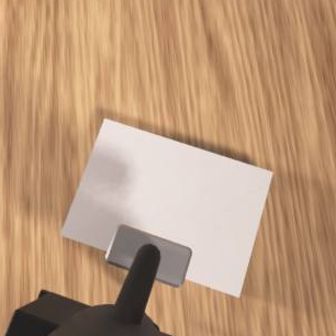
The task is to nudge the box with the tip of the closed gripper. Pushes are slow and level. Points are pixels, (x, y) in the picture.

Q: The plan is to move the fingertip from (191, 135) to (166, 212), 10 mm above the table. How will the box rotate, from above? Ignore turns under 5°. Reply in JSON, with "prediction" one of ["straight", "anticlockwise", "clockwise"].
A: {"prediction": "straight"}
